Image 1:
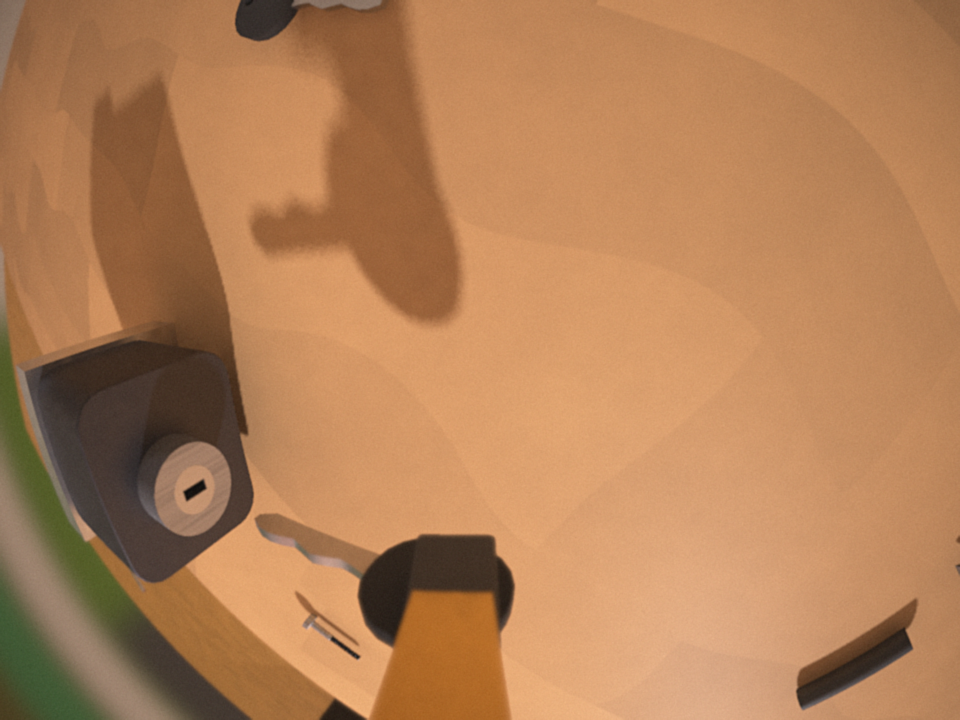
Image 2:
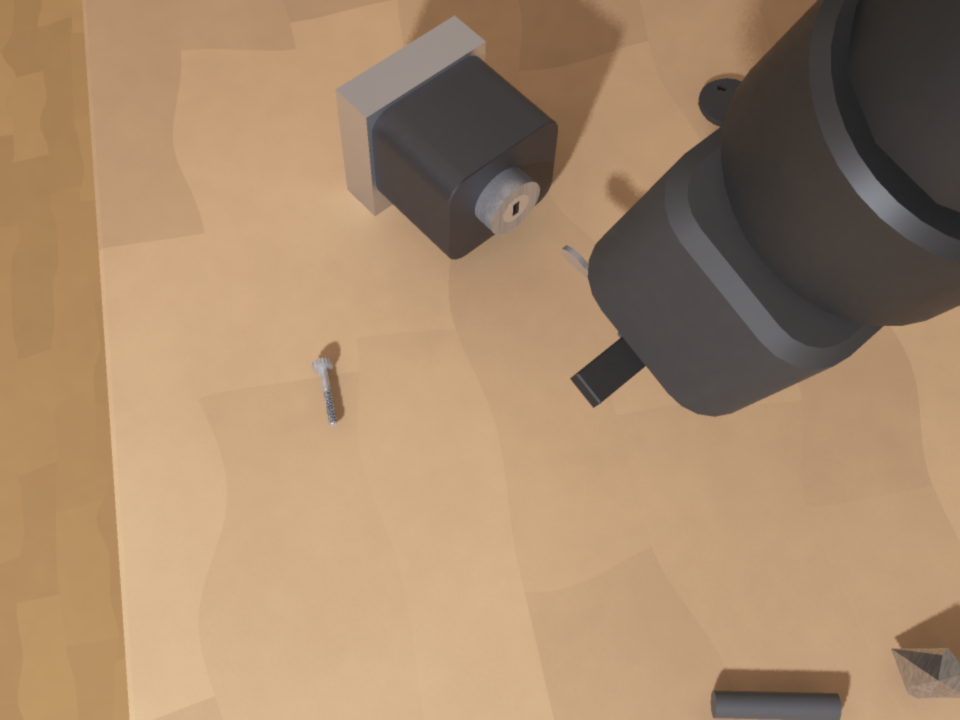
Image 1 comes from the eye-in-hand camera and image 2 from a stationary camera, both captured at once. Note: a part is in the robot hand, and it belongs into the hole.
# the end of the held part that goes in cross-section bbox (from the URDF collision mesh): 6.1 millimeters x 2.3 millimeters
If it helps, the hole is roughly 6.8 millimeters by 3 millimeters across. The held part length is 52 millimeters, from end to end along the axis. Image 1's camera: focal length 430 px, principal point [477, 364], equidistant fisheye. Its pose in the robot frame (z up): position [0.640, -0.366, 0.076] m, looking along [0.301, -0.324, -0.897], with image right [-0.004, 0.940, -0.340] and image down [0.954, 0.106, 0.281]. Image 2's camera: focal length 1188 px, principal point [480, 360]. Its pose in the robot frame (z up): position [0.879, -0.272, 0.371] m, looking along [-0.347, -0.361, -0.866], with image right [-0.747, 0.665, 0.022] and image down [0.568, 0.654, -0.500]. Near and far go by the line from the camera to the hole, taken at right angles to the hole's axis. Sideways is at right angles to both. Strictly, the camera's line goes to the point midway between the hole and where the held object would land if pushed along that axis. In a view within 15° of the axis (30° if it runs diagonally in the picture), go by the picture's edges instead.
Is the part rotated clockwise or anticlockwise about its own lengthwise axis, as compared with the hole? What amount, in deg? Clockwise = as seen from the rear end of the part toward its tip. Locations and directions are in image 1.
0.0°

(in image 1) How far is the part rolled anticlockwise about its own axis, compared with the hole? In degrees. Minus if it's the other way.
0.0

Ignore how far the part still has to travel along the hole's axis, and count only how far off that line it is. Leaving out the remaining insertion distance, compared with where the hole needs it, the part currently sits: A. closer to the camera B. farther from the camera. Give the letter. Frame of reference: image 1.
A

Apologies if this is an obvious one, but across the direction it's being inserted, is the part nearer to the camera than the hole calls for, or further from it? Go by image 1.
nearer

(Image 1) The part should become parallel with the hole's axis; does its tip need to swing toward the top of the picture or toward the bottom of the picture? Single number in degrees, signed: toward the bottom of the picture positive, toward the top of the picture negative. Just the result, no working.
0.9

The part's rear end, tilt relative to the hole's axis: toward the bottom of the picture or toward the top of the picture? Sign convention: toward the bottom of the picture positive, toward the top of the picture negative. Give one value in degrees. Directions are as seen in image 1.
0.9
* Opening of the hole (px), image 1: [195, 490]
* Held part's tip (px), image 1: [258, 520]
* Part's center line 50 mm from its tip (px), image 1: [499, 610]
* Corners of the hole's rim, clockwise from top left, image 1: [182, 491], [203, 478], [207, 488], [186, 502]
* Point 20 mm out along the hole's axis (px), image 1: [248, 517]
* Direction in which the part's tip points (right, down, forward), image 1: [-0.93, -0.12, 0.34]
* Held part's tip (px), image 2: [563, 248]
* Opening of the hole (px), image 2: [515, 208]
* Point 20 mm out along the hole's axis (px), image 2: [554, 243]
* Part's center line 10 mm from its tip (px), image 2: [583, 266]
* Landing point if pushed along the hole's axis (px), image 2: [517, 206]
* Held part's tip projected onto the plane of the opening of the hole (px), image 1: [193, 487]
